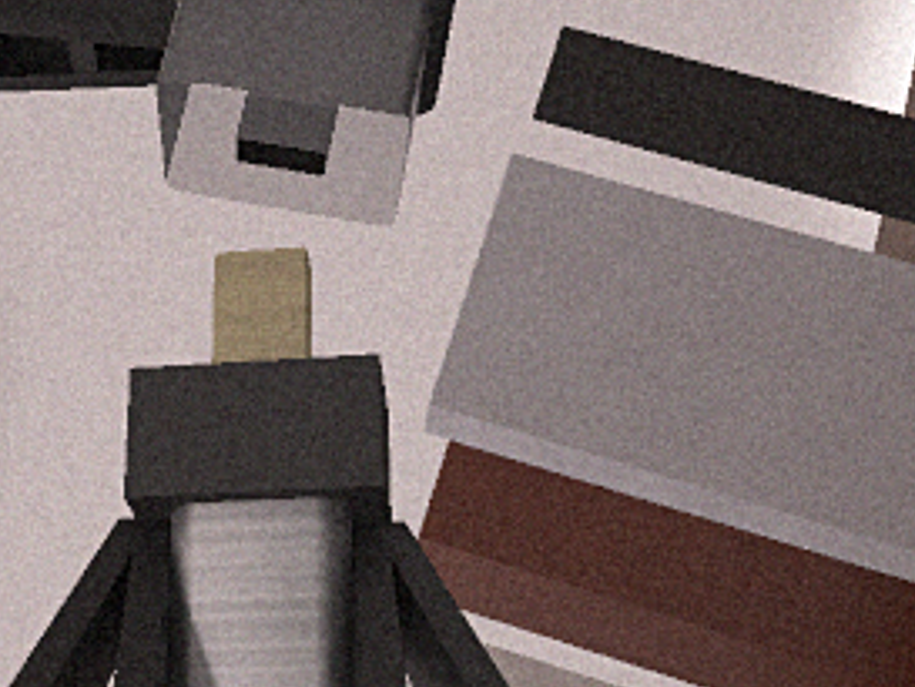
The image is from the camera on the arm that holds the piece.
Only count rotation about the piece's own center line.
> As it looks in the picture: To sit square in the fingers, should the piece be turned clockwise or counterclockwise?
clockwise

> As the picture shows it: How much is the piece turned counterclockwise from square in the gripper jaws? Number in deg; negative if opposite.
8

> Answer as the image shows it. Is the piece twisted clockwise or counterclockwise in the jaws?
counterclockwise
